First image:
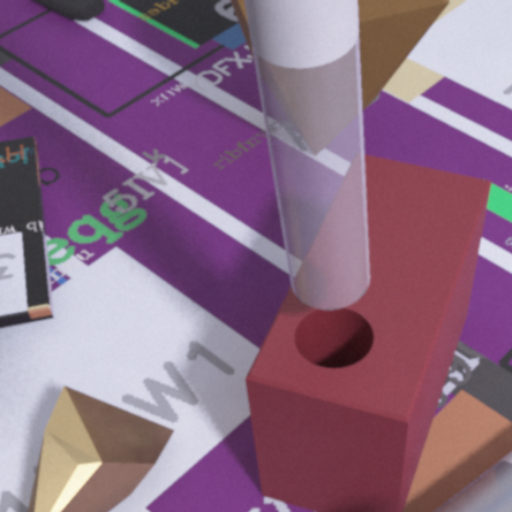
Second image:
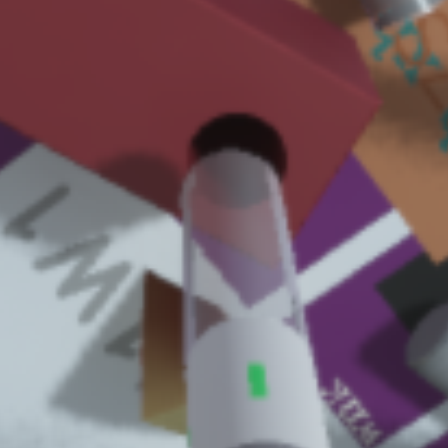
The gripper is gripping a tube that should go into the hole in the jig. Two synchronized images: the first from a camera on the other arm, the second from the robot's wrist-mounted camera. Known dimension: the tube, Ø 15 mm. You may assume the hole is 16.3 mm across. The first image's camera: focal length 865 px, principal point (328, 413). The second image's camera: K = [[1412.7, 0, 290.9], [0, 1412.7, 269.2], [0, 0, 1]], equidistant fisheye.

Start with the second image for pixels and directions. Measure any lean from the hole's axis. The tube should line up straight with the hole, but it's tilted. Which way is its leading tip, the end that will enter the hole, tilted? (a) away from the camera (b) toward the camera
b
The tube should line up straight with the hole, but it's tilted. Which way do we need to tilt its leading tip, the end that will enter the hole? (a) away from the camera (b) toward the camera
a
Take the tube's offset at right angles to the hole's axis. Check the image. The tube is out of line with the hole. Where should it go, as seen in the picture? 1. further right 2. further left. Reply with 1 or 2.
1
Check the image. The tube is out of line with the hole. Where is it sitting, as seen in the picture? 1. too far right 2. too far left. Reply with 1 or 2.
2
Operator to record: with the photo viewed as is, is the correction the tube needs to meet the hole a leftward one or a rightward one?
Rightward
